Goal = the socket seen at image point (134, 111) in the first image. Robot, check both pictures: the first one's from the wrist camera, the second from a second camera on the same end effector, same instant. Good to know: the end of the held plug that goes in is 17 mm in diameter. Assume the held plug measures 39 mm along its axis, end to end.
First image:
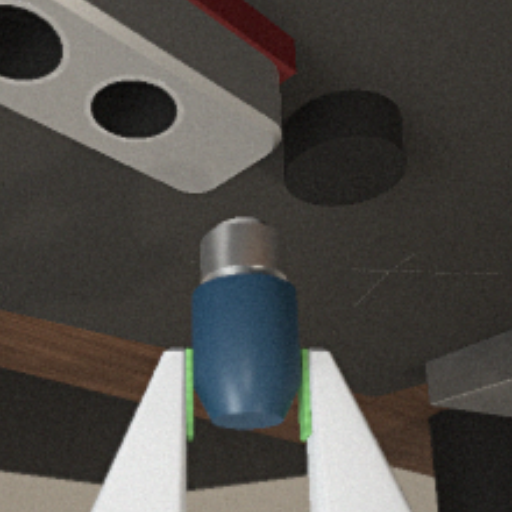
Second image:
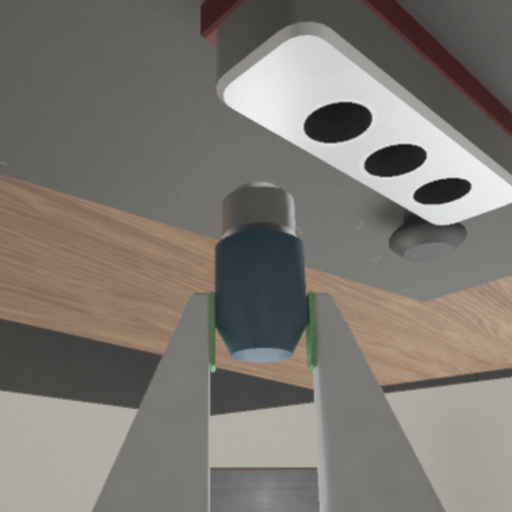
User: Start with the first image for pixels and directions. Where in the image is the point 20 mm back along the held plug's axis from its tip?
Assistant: [245, 324]

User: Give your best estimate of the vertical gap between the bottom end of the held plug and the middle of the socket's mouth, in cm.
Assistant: 2.4

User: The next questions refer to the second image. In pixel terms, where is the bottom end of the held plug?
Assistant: [257, 194]

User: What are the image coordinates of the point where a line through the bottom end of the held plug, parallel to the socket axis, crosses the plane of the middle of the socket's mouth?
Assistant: [254, 108]

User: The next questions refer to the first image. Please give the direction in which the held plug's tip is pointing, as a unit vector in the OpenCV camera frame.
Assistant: [0.00, -0.96, 0.29]

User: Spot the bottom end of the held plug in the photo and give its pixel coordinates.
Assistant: [242, 232]

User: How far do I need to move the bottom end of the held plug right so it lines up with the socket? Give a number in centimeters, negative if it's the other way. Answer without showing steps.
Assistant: -2.2

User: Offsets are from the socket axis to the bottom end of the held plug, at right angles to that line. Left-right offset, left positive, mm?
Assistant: -22 mm

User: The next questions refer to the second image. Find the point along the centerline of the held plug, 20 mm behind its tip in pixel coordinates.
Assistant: [259, 273]

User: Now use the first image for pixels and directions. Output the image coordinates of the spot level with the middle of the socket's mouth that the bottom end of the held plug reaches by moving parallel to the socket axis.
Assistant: [239, 130]

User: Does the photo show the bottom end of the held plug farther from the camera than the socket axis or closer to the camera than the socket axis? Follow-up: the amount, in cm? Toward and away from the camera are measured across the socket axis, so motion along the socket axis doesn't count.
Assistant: 0.6 cm farther

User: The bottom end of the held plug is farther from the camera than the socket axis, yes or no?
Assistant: yes

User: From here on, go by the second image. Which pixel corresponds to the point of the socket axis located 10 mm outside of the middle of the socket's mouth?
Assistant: [340, 157]

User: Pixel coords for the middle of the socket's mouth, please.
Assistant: [337, 123]

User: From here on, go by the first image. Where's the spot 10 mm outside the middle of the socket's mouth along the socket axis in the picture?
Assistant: [133, 153]

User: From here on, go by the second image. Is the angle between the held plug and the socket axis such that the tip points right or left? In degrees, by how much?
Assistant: 0°
